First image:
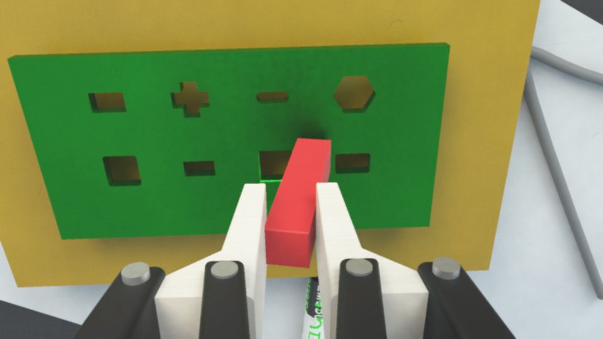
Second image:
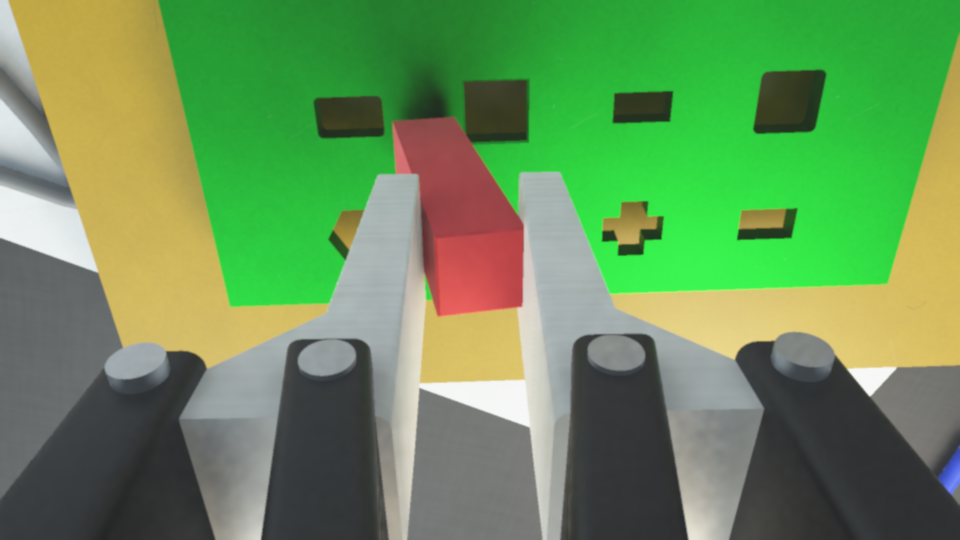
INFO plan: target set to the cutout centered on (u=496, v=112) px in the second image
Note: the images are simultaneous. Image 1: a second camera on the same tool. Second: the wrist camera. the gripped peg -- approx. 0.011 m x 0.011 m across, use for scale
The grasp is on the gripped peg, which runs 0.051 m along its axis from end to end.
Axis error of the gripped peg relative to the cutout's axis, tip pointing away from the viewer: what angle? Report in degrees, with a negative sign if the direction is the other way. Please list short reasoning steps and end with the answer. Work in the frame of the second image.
Tip at [424, 148]
50 mm back along its center line: [480, 271]
If it were straight, that would be at [405, 295]
The difference has a component of 21.2 px toward the viewer
At about 7.04 px/mm, that's 21.2 / 7.04 = 3.0 mm
Its rear end leans asin(3.0 / 50) = 3° that way, so its tip points away from the viewer
So: +3
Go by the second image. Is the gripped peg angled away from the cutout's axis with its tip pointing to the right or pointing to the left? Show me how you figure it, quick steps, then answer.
Tip at [424, 148]
50 mm back along its center line: [480, 271]
If it were straight, that would be at [405, 295]
The difference has a component of 74.2 px to the right
At about 8.22 px/mm, that's 74.2 / 8.22 = 9.0 mm
Its rear end leans asin(9.0 / 50) = 10° that way, so its tip points to the left
So: Left
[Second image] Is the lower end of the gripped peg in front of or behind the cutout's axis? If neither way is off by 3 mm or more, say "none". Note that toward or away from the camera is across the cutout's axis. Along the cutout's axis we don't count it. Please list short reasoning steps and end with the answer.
The second image: tip at [424, 148], cutout at [496, 112]
The first image: tip at [314, 153], cutout at [276, 166]
Let g be the gap along the axis, d the offset away from the second image's camera, and s the offset to the right in the second image
s ≈ -12.7 mm
In the second image it looks 4.8 mm out along the axis: 0.31 g + 0.94 d + 0.14 s = 4.8
In the first image it looks -4.7 mm out along the axis: 0.44 g - 0.9 d + 0.03 s = -4.7
Solving: g = 2.7 mm, d = 6.1 mm
So: Behind
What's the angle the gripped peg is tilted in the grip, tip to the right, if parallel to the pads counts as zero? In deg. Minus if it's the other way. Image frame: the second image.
-10
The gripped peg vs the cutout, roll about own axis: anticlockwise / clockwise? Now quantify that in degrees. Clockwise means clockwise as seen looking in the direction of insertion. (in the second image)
1 degree clockwise
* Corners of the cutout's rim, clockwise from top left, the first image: [258, 151], [291, 150], [293, 180], [260, 181]
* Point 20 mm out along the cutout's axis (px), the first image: [274, 194]
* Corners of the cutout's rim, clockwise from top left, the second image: [463, 82], [527, 80], [527, 141], [466, 143]
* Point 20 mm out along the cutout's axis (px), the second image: [500, 152]
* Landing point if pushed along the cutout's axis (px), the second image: [425, 143]
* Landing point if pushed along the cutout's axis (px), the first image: [313, 150]
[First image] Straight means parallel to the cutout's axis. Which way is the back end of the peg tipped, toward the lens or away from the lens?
Away from the lens
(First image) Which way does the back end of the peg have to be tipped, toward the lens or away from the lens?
Toward the lens
